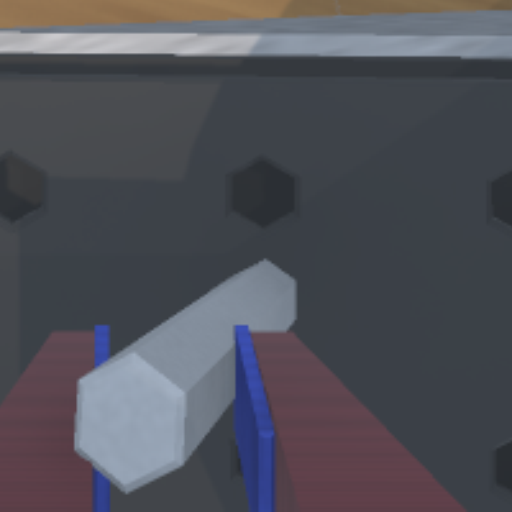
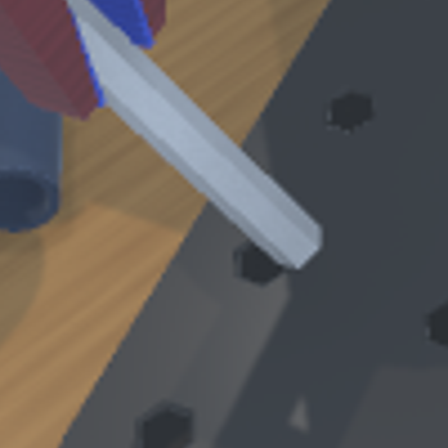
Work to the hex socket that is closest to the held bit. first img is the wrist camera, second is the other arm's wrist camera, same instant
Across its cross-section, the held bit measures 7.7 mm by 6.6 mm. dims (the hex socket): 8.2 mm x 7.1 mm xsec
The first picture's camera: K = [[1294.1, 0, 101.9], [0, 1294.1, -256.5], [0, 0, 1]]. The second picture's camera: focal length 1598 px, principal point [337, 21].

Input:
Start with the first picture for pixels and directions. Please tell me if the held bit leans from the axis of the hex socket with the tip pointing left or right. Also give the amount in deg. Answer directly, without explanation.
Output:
7° right
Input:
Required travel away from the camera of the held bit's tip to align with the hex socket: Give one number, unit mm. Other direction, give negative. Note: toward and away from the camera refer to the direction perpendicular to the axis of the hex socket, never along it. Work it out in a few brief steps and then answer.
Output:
The first picture: tip at [265, 296], hex socket at [262, 197]
The second picture: tip at [300, 246], hex socket at [262, 259]
Let g be the gap along the axis, d the offset away from the first picture's camera, and s the offset to the right in the first picture
s ≈ -0.1 mm
In the first picture it looks 10.1 mm out along the axis: 0.35 g + 0.94 d = 10.1
In the second picture it looks -0.5 mm out along the axis: 0.58 g - 0.58 d + 0.56 s = -0.5
Solving: g = 7.3 mm, d = 8.0 mm
Answer: -8.0
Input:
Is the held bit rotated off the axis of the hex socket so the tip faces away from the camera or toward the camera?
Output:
away
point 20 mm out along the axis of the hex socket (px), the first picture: [265, 273]
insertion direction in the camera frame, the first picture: [0.11, -0.02, 0.99]
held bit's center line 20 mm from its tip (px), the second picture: [221, 170]
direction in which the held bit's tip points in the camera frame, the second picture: [0.51, 0.59, 0.63]
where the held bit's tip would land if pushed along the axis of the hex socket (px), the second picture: [311, 275]
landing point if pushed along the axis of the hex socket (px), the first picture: [264, 267]
